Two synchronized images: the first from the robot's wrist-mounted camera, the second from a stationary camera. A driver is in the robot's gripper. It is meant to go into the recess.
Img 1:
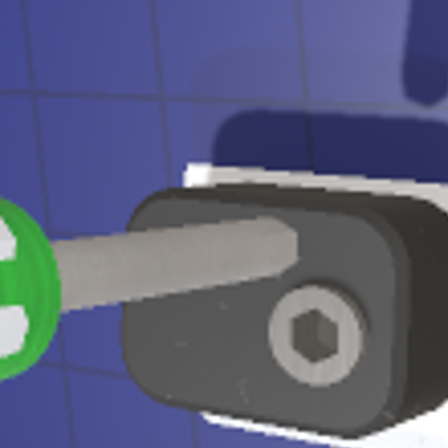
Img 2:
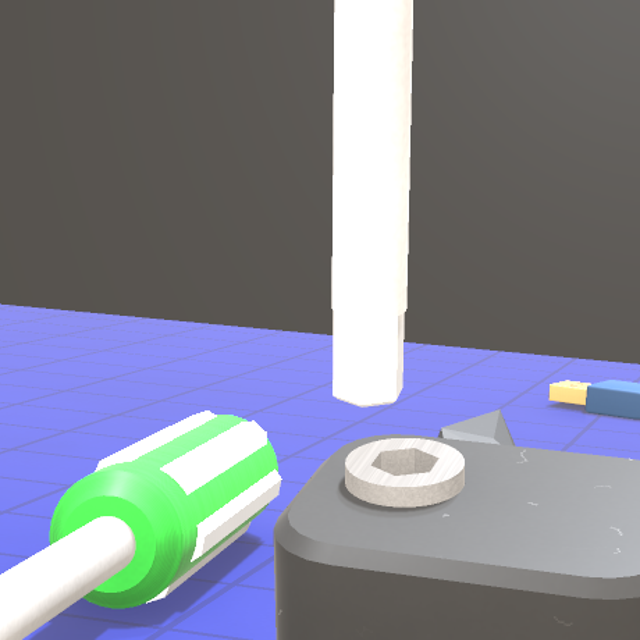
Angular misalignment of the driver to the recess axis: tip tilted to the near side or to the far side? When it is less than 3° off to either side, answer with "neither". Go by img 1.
neither

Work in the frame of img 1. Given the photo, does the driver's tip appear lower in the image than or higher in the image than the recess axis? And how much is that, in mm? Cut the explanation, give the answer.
13 mm higher

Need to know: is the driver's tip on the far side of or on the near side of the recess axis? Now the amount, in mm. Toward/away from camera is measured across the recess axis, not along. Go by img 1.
4 mm to the near side

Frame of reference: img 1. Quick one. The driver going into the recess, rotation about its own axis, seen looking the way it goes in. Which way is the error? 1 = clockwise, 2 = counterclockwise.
2

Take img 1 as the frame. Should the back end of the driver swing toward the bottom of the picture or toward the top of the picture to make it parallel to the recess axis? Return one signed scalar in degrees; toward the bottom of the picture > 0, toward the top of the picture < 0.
0
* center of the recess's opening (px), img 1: [314, 336]
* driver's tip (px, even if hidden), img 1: [276, 245]
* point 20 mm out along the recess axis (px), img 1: [251, 352]
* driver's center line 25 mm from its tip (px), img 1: [184, 258]
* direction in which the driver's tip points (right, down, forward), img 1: [0.65, 0.02, 0.76]
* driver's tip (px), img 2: [367, 395]
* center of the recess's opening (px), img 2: [405, 461]
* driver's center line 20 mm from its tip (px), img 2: [370, 216]
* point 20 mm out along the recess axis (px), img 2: [404, 299]
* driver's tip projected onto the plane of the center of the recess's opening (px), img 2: [369, 512]
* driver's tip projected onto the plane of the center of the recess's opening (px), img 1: [318, 239]

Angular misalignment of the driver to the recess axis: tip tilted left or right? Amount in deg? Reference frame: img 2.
1° left

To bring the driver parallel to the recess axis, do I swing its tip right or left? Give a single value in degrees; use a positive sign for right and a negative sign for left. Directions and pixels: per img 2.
+1
